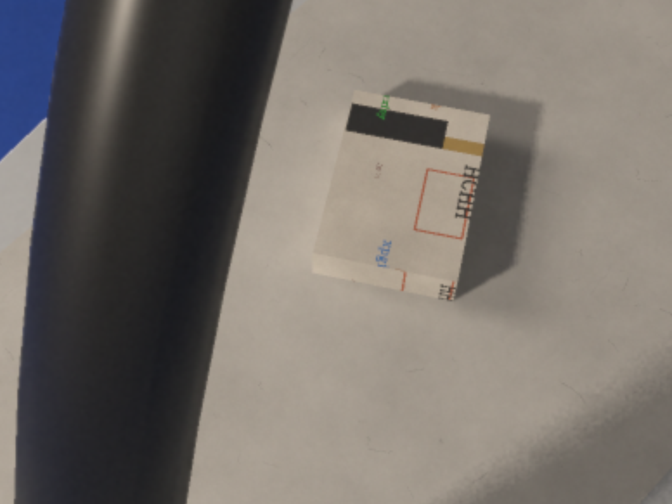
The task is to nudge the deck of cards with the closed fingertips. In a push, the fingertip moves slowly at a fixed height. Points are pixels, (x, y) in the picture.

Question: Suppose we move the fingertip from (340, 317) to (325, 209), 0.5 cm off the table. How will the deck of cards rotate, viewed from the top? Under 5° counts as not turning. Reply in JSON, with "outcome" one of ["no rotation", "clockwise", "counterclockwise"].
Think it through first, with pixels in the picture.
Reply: In the picture, it goes mostly up.
The center of mass is at (402, 192). Projected to the push's height, it's at (401, 198).
The push's line passes left of the center of mass.
Pushing up, left of the center of mass, turns it clockwise.
Answer: {"outcome": "clockwise"}
